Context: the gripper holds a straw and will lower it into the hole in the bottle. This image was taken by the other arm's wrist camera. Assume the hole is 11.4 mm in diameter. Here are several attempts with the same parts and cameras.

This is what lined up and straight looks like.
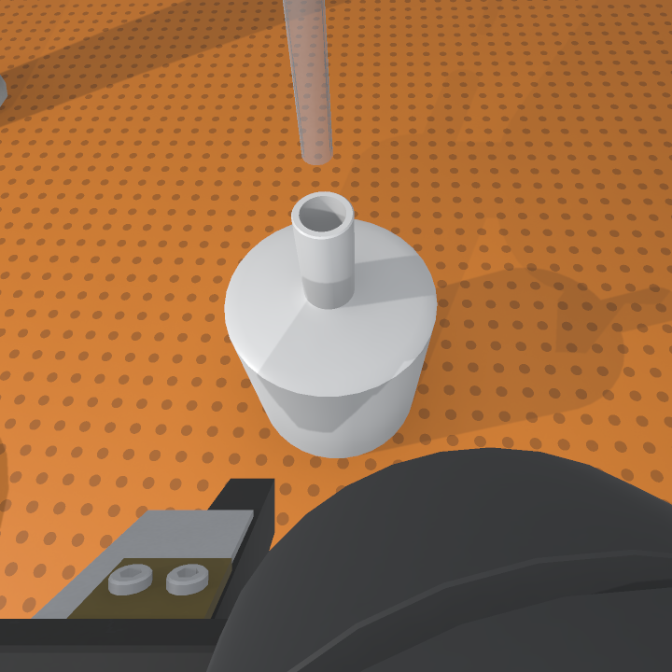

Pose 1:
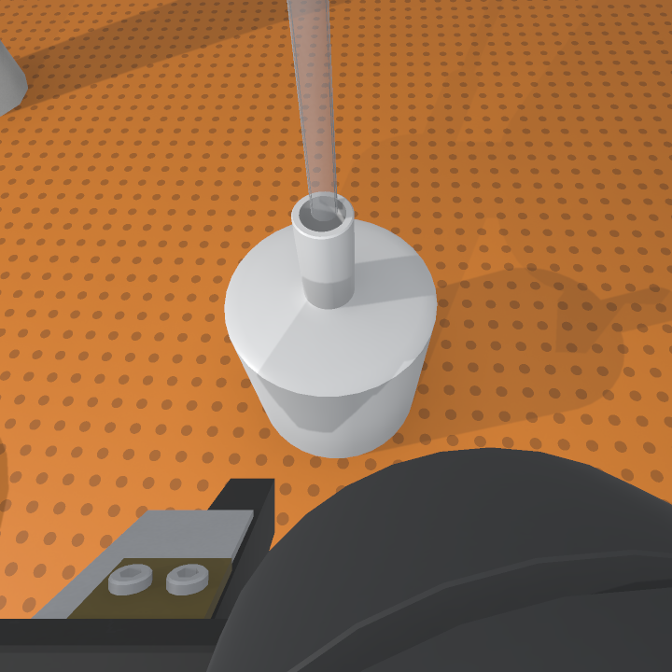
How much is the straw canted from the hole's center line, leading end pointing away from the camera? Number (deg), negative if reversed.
0
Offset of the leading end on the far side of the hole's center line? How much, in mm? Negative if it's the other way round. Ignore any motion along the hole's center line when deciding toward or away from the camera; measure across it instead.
0.4
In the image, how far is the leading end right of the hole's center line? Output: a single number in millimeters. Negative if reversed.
0.5
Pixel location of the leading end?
(324, 211)
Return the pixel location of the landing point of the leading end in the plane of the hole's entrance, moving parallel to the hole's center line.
(324, 212)
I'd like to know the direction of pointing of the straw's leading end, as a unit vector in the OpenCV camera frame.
[0.03, 0.48, 0.88]
